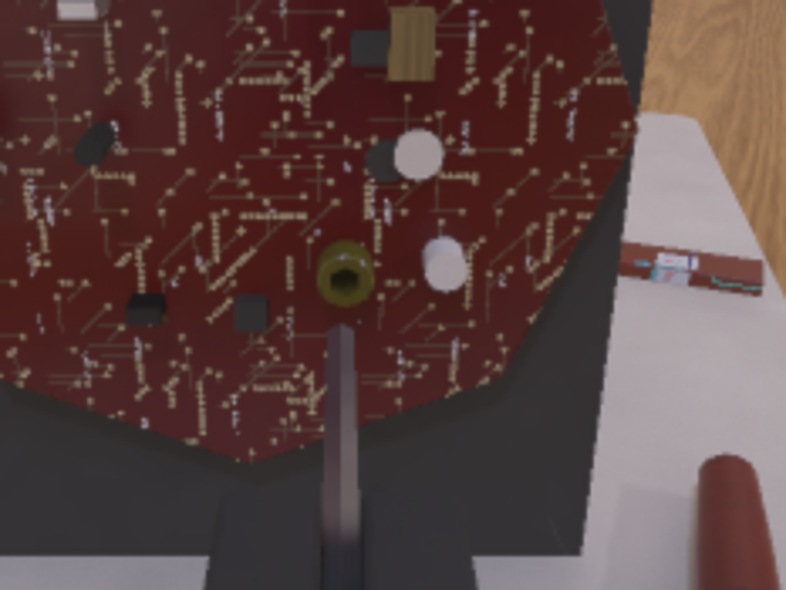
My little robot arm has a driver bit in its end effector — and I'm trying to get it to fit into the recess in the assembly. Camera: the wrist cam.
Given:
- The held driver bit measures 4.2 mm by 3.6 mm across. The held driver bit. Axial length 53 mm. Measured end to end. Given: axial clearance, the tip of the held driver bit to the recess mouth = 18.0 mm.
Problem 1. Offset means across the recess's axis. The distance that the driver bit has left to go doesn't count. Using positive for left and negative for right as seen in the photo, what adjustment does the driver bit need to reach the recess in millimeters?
-1 mm
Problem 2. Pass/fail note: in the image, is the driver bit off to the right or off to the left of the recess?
Off to the left
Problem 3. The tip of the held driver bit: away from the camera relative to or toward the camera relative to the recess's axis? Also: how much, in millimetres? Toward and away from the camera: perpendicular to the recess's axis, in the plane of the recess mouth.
0 mm
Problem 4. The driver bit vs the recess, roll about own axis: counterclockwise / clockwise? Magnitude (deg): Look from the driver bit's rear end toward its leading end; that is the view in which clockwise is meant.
Unclear from this view: probably between 12° clockwise and 21° counterclockwise. I'd look again from closer, or from another side.
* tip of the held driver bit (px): [340, 336]
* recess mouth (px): [345, 282]
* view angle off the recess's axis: 25°
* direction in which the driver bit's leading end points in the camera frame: [0.00, -0.41, 0.91]
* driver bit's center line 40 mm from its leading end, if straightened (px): [340, 532]
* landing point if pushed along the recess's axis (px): [340, 280]
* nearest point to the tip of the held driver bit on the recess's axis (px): [346, 338]
